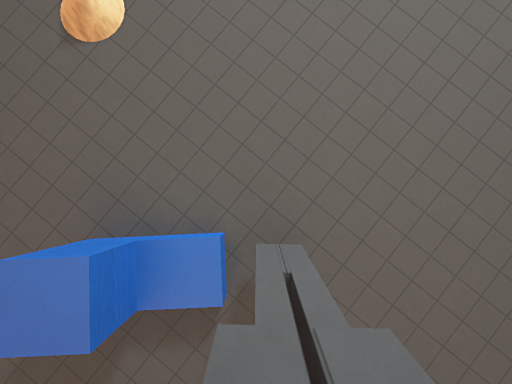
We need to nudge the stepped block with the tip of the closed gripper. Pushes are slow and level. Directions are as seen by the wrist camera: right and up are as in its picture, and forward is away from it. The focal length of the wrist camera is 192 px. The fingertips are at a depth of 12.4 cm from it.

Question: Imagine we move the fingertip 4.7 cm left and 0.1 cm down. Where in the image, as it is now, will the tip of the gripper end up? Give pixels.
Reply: (205, 257)

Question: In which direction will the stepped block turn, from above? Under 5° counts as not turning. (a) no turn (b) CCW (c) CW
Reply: a

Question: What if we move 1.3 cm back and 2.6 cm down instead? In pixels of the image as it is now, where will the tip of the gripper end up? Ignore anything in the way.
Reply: (280, 306)

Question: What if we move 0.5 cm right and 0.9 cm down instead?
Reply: (286, 269)
